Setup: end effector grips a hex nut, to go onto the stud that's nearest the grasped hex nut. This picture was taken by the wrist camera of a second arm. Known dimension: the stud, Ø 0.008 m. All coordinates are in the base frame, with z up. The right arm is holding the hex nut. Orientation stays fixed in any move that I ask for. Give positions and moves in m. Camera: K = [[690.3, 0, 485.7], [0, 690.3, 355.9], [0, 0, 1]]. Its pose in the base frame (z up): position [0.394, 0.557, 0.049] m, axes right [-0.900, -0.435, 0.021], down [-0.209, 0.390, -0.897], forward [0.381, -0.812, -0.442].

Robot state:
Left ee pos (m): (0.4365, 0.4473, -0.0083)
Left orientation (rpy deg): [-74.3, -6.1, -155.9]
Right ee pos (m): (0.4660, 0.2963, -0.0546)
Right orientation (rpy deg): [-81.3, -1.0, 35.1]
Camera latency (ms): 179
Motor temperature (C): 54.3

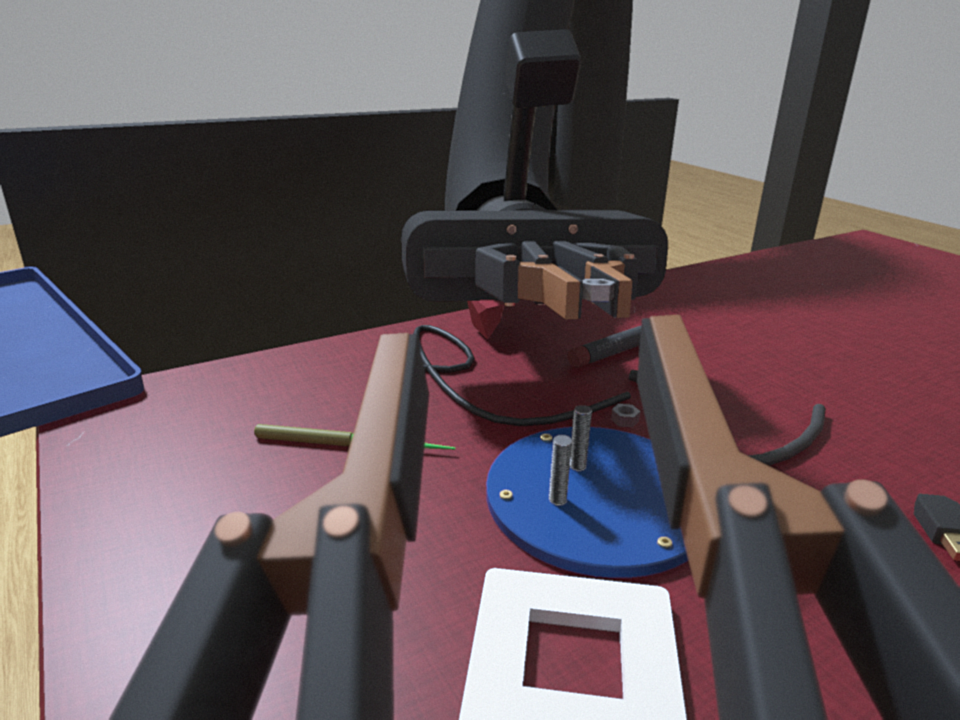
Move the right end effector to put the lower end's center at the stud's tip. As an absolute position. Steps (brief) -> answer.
Now at (0.4660, 0.2963, -0.0546)
Move by (0.0009, 0.0007, -0.0536)
x: 0.4660 + 0.0009 = 0.4669
y: 0.2963 + 0.0007 = 0.2970
z: -0.0546 - 0.0536 = -0.1082
So: (0.4669, 0.2970, -0.1082)
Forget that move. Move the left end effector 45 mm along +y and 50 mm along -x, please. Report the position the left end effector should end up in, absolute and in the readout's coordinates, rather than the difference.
(0.3865, 0.4923, -0.0083)
